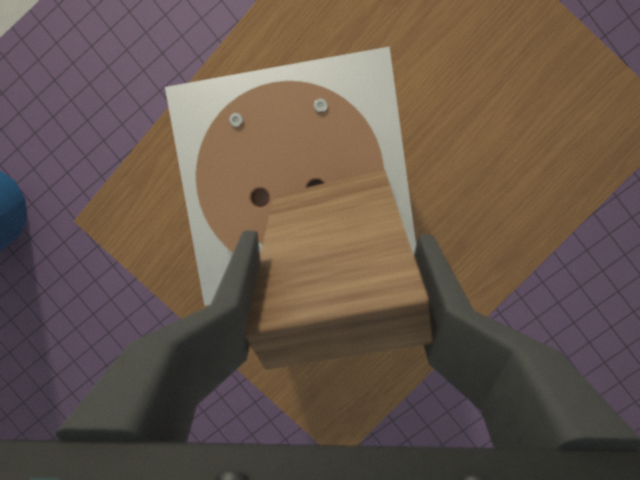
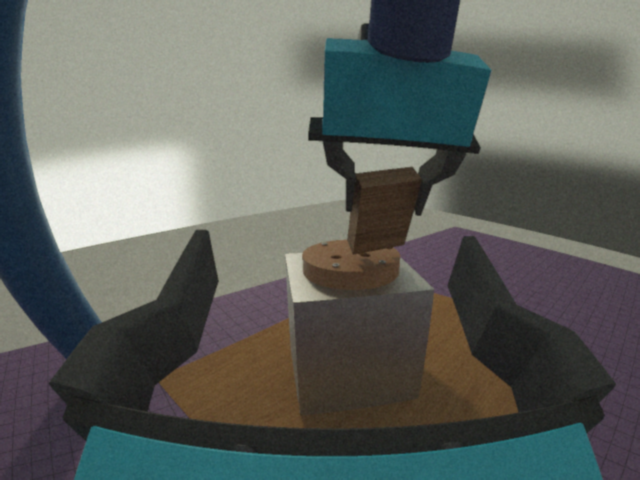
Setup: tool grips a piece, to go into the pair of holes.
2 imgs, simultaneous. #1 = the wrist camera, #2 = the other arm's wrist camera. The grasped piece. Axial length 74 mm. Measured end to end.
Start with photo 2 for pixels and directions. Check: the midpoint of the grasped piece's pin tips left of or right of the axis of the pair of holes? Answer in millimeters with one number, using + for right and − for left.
18.7
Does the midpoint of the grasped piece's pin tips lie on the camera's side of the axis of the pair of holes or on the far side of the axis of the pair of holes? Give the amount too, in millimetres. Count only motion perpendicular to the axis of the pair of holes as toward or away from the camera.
far side, 3.0 mm
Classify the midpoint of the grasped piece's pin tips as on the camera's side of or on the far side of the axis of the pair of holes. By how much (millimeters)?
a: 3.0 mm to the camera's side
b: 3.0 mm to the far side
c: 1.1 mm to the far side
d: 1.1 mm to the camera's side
b
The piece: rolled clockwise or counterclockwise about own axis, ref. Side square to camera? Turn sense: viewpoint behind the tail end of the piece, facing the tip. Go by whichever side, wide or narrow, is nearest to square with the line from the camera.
counterclockwise
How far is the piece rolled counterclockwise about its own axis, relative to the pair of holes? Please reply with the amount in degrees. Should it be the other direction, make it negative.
6
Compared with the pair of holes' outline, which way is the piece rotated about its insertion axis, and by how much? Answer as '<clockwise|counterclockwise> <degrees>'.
counterclockwise 6
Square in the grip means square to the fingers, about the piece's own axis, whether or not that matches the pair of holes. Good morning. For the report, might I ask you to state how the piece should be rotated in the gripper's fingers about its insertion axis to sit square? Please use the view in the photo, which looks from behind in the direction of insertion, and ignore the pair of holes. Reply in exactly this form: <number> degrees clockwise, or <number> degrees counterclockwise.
17 degrees clockwise
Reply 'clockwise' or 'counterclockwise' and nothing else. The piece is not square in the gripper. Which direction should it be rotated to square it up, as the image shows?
clockwise
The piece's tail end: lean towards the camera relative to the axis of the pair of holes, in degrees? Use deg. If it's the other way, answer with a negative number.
31
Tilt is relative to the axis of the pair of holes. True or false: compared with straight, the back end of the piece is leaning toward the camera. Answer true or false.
true
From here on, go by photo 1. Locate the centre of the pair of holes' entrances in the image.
(287, 193)
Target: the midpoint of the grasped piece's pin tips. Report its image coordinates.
(332, 190)
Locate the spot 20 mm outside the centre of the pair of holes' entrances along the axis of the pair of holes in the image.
(280, 190)
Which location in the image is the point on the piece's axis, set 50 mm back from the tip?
(336, 272)
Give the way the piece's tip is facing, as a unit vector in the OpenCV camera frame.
[0.01, -0.59, 0.81]
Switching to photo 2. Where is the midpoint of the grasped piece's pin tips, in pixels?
(374, 248)
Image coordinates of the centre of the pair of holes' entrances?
(351, 256)
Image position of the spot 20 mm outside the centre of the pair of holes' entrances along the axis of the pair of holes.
(351, 231)
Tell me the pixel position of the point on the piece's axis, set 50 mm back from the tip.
(383, 202)
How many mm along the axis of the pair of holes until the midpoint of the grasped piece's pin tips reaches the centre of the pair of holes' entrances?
5.3 mm
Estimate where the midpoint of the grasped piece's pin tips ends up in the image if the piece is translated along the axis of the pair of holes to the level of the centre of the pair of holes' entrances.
(374, 255)
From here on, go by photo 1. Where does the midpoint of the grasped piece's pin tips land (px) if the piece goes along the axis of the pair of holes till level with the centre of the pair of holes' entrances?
(332, 191)
